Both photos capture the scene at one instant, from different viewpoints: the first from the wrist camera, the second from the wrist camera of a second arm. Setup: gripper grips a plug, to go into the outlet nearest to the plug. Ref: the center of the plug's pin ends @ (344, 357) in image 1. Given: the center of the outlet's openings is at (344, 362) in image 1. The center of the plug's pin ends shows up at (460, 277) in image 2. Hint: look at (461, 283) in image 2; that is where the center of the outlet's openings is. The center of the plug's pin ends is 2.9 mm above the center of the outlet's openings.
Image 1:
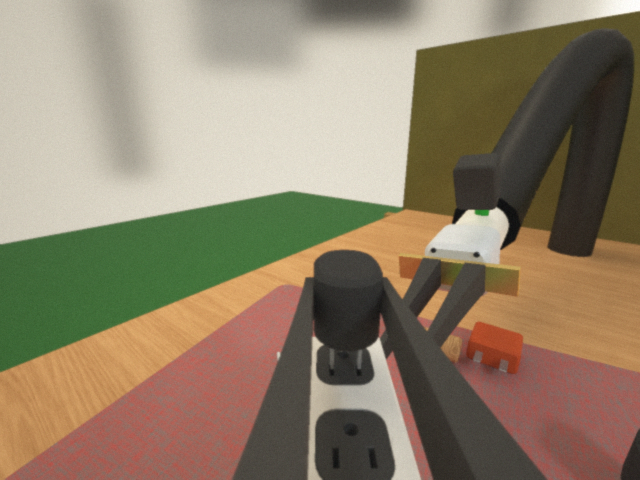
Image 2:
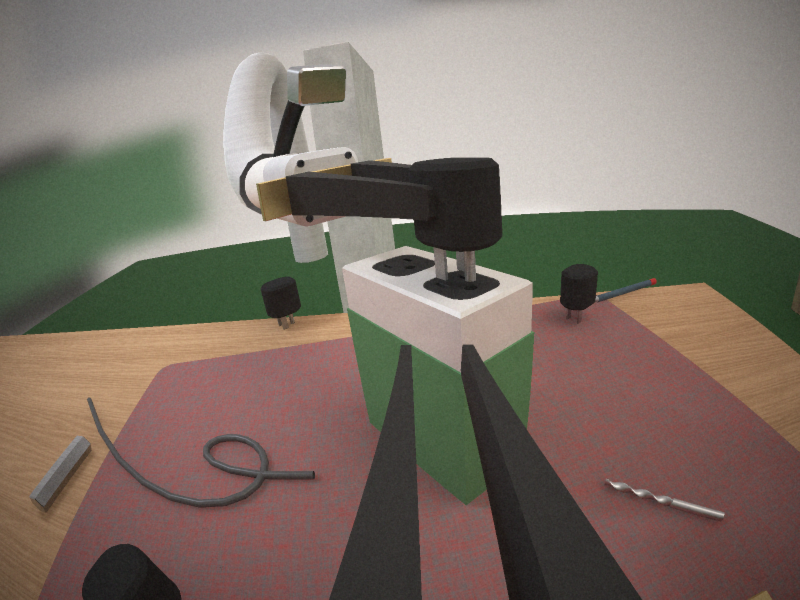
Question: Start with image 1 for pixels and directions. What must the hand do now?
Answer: It's lined up and straight, so slide it straight in.
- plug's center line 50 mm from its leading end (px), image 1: (347, 263)
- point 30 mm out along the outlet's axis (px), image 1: (345, 309)
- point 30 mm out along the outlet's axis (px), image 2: (456, 216)
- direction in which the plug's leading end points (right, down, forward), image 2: [0.11, 0.91, 0.40]
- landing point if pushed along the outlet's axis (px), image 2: (461, 283)
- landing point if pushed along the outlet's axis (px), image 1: (344, 362)
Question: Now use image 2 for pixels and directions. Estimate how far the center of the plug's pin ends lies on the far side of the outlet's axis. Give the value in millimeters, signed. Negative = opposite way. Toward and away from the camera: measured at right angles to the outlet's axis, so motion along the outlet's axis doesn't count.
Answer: 0
